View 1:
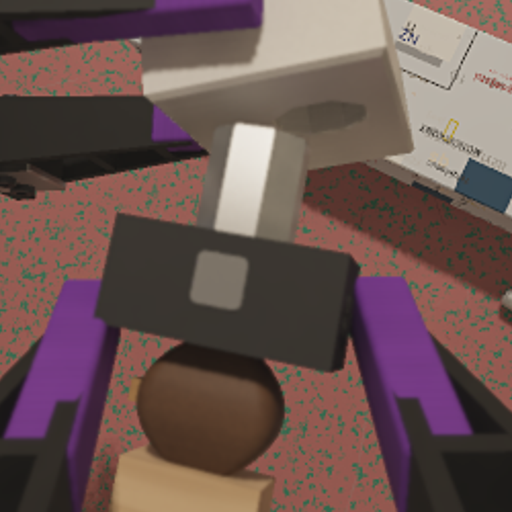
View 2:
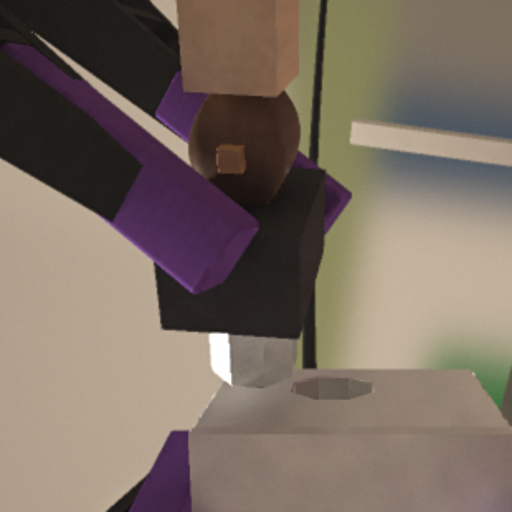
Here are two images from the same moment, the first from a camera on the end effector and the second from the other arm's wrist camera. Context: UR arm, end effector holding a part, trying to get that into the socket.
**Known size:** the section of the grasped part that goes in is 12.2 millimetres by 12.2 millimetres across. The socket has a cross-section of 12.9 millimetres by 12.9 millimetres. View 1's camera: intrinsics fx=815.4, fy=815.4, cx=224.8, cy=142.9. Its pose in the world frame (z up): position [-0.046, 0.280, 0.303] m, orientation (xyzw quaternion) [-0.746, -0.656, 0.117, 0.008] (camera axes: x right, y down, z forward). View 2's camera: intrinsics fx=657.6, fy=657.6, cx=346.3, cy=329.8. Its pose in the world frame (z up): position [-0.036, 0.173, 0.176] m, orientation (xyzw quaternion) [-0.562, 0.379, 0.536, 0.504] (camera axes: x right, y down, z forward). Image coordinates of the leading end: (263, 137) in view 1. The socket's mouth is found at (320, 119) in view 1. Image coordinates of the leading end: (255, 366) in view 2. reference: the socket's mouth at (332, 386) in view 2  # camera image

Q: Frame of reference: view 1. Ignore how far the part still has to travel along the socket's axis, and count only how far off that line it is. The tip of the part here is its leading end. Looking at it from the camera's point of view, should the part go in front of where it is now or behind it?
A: behind
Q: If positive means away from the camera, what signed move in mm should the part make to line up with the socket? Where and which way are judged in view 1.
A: +10.6 mm
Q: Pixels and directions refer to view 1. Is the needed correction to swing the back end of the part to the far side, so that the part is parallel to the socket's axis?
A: no
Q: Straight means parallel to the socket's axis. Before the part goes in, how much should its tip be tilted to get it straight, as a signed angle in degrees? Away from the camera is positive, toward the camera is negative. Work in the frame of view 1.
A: +6°
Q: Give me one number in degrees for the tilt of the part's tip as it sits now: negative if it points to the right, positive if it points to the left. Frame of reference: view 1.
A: -17°
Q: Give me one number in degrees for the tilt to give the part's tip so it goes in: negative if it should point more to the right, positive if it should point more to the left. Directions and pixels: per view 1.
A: +17°
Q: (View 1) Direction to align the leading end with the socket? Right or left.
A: right
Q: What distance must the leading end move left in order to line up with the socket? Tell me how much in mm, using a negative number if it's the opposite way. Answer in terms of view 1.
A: -8.1
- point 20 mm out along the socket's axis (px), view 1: (338, 254)
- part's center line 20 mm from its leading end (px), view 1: (234, 287)
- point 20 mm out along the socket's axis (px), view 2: (332, 267)
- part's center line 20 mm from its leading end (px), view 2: (251, 246)
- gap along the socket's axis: 5.2 mm
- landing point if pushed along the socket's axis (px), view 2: (256, 398)
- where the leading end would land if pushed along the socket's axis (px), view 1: (259, 100)
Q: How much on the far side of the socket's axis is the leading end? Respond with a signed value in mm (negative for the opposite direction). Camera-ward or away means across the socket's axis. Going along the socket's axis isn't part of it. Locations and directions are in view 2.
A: -5.2
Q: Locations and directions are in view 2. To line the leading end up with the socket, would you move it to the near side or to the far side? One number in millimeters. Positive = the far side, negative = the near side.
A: 5.2
